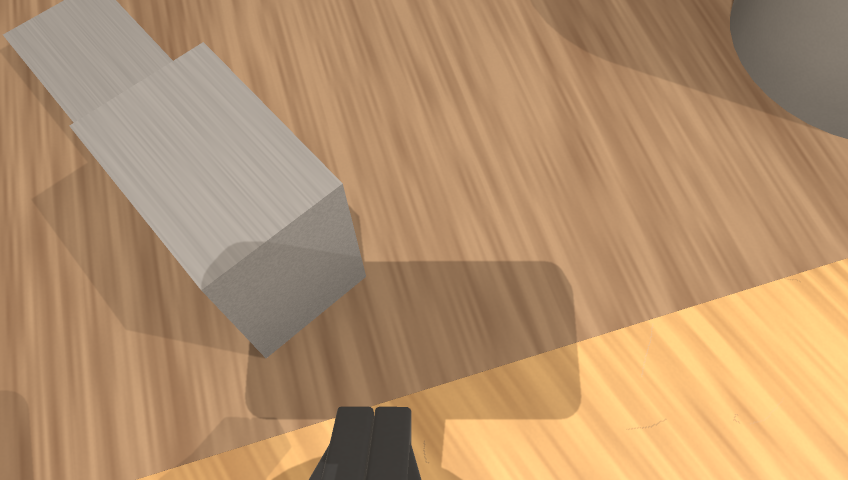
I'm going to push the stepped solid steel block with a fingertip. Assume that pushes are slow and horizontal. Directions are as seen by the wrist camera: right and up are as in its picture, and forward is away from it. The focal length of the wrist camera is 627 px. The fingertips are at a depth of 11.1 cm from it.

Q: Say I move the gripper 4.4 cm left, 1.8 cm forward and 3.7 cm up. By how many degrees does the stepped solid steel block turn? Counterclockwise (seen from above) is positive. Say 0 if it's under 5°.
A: -11

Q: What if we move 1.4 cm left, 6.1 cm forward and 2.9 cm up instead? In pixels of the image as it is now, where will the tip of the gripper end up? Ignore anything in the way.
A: (340, 256)

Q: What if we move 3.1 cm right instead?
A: (552, 426)

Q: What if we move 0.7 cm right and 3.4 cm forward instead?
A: (416, 382)
